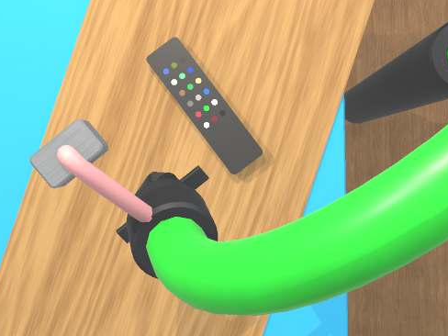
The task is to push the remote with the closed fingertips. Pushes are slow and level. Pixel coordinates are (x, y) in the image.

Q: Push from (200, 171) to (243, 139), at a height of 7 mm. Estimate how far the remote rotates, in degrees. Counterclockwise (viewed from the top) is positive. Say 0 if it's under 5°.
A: 23
